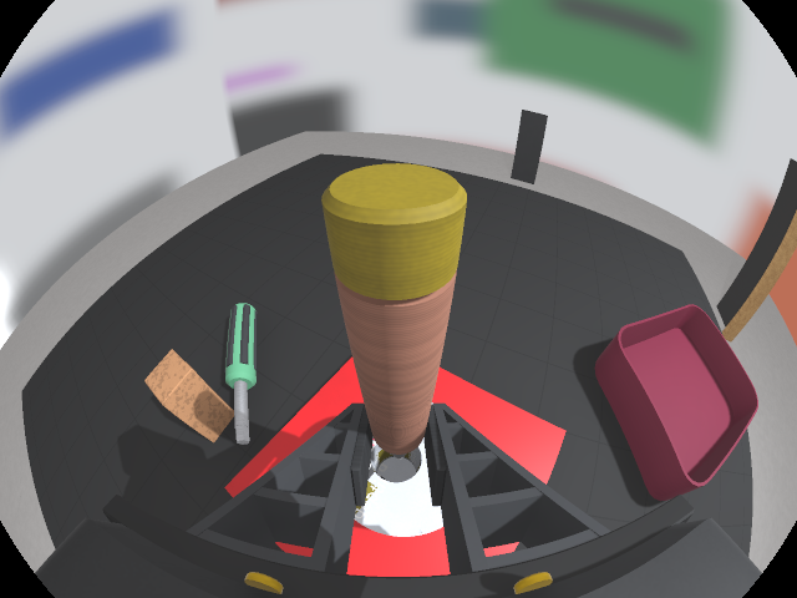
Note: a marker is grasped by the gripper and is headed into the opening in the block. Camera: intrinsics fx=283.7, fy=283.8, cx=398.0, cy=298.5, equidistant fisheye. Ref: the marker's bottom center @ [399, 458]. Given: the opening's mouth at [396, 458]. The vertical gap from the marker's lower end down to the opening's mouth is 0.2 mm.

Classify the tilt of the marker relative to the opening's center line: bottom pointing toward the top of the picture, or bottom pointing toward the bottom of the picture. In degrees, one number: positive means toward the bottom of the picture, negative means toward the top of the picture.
0
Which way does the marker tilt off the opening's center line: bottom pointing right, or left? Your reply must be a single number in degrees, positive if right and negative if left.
0
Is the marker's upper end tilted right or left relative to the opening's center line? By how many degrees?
0 degrees
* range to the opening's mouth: 12.7 cm
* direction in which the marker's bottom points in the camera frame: [0.01, 0.72, 0.70]
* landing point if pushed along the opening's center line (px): [399, 458]
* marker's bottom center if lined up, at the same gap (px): [396, 458]
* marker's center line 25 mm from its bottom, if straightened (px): [399, 442]
